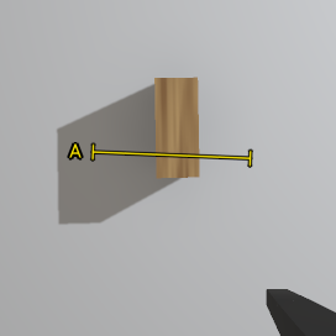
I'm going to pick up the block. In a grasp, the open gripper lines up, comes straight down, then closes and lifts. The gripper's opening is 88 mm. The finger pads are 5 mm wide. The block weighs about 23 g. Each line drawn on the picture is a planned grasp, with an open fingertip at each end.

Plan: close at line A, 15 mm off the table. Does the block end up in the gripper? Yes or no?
Yes
